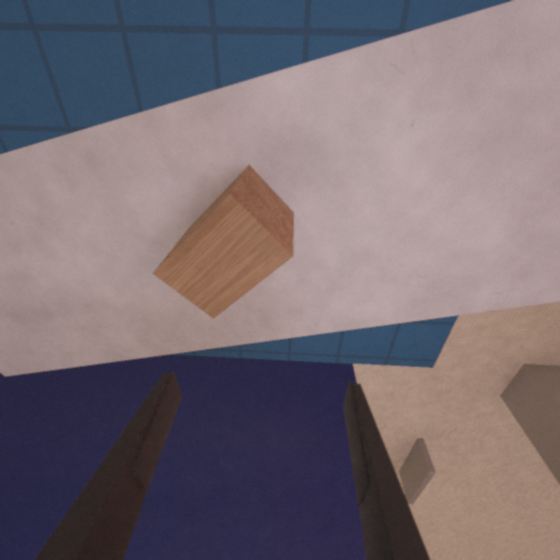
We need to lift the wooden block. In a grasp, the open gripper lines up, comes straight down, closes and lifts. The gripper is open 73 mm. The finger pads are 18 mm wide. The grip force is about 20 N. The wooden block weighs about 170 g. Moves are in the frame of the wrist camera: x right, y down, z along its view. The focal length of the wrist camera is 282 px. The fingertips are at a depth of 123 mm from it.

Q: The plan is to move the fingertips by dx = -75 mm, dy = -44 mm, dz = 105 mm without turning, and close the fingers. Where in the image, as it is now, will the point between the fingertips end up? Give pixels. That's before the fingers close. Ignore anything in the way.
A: [177, 284]

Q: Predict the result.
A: A finger hits the wooden block on the way in.

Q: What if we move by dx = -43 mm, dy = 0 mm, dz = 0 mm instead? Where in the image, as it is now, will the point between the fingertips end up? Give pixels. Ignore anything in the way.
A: [163, 389]

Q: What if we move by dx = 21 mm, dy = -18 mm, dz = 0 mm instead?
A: [310, 349]

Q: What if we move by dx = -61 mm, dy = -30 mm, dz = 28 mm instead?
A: [150, 313]

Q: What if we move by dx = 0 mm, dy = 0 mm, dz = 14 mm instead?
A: [263, 378]

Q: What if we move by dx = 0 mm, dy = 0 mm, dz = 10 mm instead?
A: [262, 381]

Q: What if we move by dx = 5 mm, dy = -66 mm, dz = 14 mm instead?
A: [273, 242]

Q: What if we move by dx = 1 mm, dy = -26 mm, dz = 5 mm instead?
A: [264, 327]

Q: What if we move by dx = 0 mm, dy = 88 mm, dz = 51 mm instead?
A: [266, 500]
